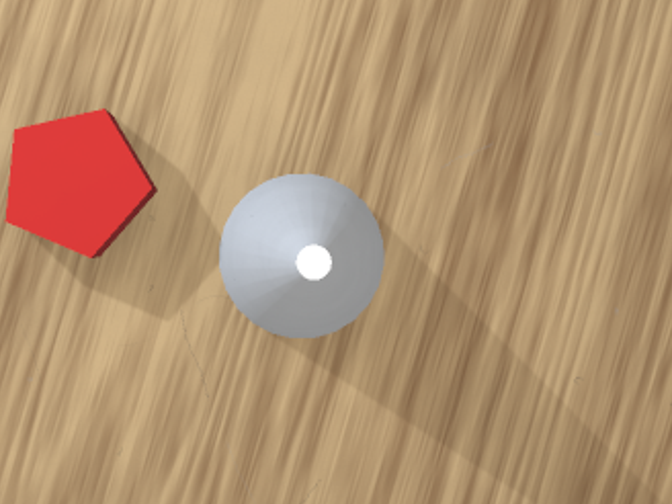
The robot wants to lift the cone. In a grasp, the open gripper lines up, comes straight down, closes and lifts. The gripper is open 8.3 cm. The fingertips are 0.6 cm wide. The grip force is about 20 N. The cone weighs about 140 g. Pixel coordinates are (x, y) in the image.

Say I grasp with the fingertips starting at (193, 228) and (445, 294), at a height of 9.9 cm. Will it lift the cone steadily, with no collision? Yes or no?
Yes
